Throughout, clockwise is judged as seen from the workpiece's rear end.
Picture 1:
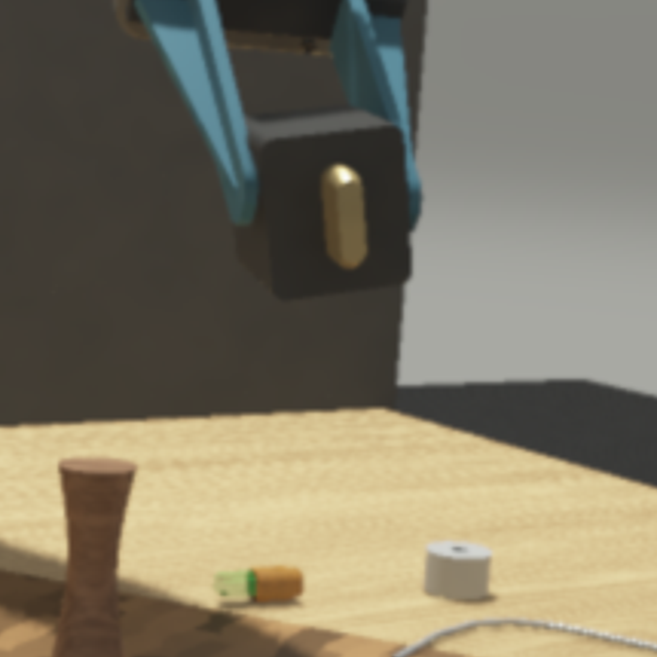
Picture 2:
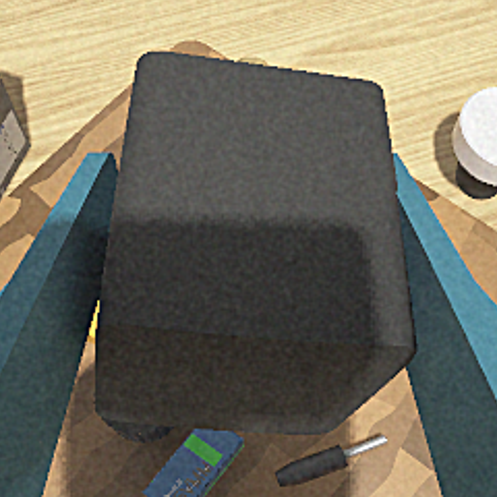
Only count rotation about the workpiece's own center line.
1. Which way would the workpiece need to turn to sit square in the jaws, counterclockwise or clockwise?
Counterclockwise
